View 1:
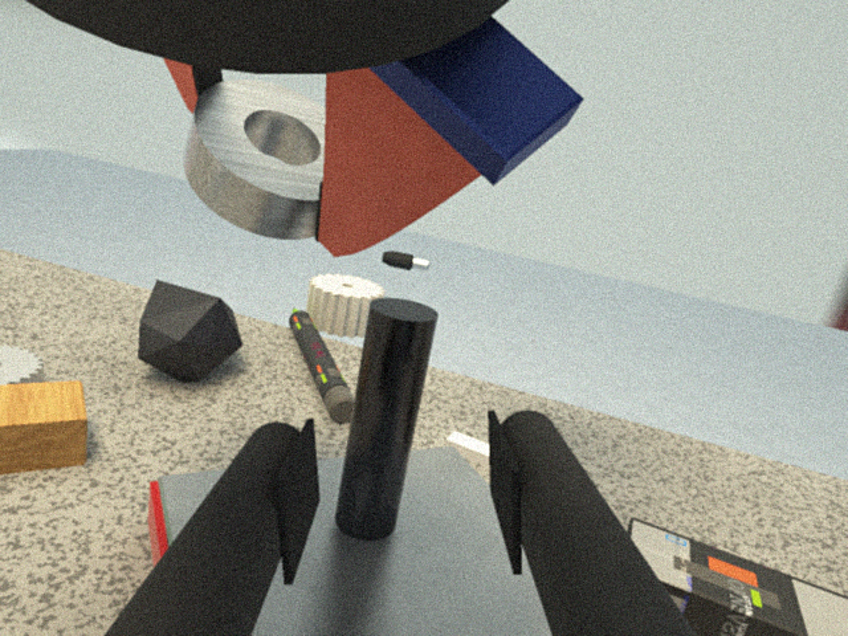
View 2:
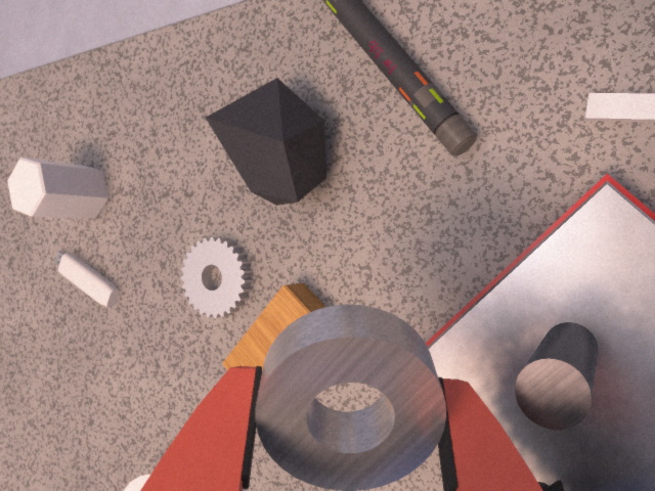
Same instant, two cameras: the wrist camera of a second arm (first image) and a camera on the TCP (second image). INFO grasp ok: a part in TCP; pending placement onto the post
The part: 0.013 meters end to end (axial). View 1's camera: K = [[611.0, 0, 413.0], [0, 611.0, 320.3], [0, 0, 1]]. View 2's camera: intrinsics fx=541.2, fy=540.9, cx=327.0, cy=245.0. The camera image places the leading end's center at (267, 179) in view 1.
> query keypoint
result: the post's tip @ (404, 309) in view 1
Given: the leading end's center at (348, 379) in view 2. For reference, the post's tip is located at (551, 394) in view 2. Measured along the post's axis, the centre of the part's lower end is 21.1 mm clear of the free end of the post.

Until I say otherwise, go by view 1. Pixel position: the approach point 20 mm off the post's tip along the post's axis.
(420, 222)
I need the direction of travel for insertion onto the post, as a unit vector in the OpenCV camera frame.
[-0.18, 0.93, 0.31]
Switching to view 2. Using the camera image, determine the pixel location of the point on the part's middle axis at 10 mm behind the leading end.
(350, 409)
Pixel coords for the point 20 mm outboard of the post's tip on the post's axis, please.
(541, 421)
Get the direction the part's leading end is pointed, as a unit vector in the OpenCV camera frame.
[0.00, -0.38, 0.93]
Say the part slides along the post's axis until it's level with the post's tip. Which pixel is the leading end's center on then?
(383, 360)
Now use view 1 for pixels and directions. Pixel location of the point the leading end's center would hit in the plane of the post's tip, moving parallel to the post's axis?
(258, 264)
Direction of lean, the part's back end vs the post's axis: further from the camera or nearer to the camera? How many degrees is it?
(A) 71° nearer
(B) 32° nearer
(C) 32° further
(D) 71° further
B
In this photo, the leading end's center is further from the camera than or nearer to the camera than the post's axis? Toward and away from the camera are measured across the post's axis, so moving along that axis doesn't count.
further
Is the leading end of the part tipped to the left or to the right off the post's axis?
left
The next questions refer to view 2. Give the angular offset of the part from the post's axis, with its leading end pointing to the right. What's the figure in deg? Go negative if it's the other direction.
-26
